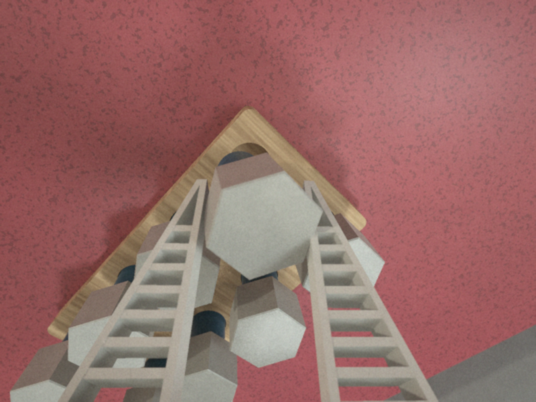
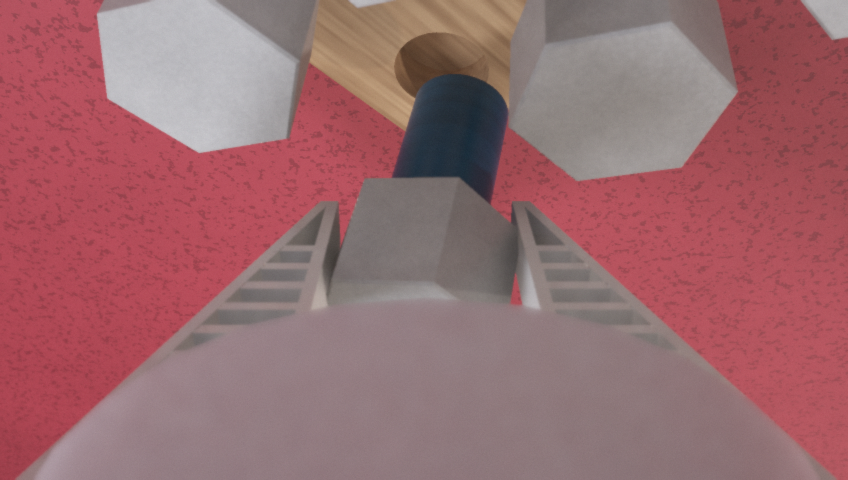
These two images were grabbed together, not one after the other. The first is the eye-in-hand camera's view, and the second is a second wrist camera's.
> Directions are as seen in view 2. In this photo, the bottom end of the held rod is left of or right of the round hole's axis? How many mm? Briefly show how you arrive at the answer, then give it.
Leading end at [462, 103], round hole at [441, 70]
Gap along the axis ≈ 10.8 mm
Pushed straight in, it lands at [465, 70]
Its miss has a component of 24.2 px right
Scale that way ≈ 4.45 px/mm
Offset = 24.2 / 4.45 = 5.4 mm
Answer: right, 5.4 mm
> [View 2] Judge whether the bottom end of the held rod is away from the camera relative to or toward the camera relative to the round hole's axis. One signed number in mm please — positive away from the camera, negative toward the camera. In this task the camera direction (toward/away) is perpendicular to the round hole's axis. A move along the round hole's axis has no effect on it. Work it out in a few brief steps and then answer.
View 2: leading end at [462, 103], round hole at [441, 70]
View 1: leading end at [238, 172], round hole at [249, 164]
Let g be the gap along the axis, d the offset away from view 2's camera, and s the offset to the right in view 2
s ≈ 5.4 mm
In view 2 it looks 6.4 mm out along the axis: 0.66 g + 0.76 d - 0.02 s = 6.4
In view 1 it looks 2.6 mm out along the axis: 0.28 g - 0.94 d - 0.21 s = 2.6
Solving: g = 10.7 mm, d = -0.8 mm
Answer: -0.8
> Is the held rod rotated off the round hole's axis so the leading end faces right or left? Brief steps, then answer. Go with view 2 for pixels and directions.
Leading end at [462, 103]
50 mm back along its center line: [414, 296]
If it were straight, that would be at [447, 297]
The difference has a component of 32.6 px left
At about 5.59 px/mm, that's 32.6 / 5.59 = 5.8 mm
Its back end leans asin(5.8 / 50) = 7° that way, so its leading end points right
Answer: right
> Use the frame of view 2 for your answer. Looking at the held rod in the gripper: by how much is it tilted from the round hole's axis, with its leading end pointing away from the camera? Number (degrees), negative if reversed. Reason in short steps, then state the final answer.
If it were straight, the held rod would be seen about 43° from end-on
It's seen about 45° from end-on
Its back end leans 45 - 43 = 2° away from the camera, so its leading end points toward the camera
Answer: -2
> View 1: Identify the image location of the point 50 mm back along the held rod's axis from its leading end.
[261, 218]
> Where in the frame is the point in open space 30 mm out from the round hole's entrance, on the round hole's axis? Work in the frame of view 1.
[253, 185]
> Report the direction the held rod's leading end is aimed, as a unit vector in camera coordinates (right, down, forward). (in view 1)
[-0.22, -0.37, 0.90]
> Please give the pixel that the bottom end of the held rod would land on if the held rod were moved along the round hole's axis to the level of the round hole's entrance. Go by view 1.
[238, 165]
